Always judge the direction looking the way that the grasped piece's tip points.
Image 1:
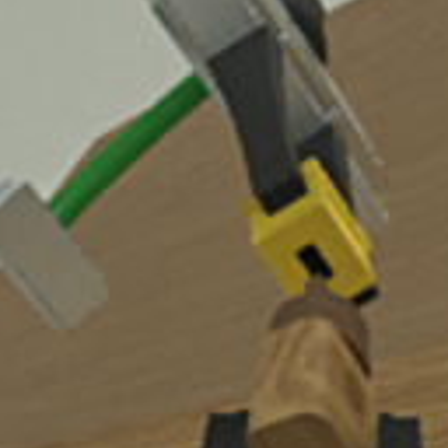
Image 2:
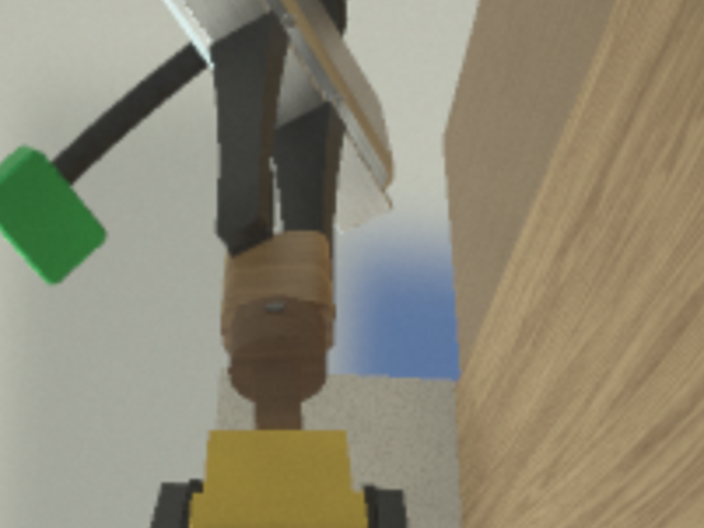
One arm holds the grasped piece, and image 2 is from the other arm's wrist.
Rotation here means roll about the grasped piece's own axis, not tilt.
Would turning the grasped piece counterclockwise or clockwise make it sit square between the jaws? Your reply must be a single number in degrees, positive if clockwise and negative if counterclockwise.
+27
